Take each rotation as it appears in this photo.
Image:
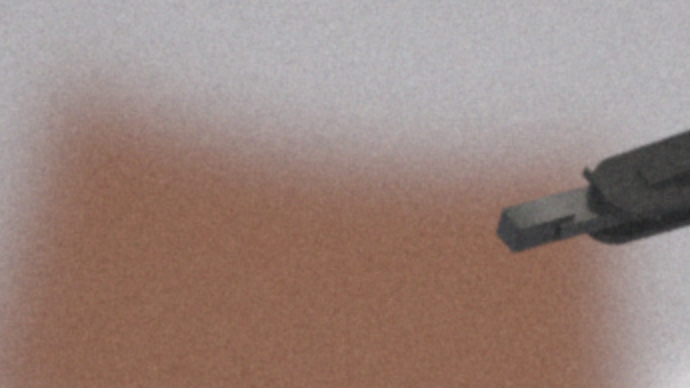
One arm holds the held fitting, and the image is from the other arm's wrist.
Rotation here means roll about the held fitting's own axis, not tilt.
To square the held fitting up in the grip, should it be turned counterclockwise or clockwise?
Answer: clockwise
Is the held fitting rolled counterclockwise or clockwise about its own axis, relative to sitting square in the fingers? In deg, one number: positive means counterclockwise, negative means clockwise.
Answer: +12
